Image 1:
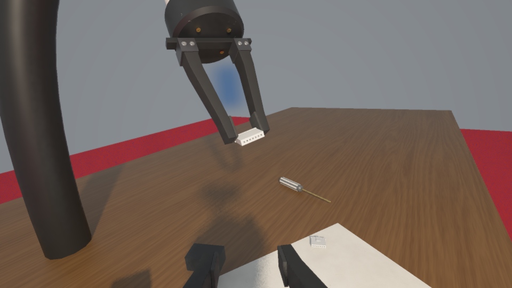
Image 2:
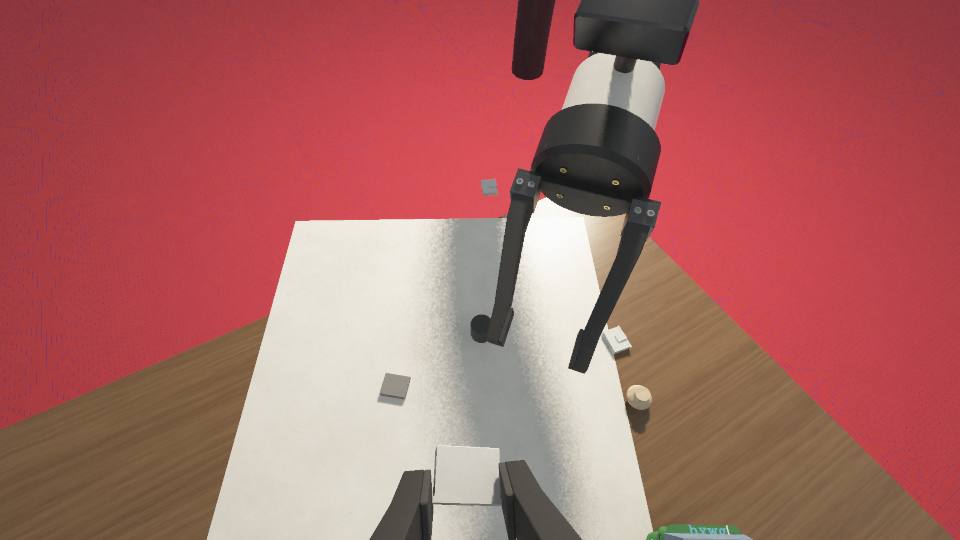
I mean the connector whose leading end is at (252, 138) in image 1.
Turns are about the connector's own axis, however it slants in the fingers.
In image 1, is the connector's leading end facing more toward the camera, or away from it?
Toward
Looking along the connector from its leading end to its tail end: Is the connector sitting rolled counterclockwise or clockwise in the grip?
Counterclockwise
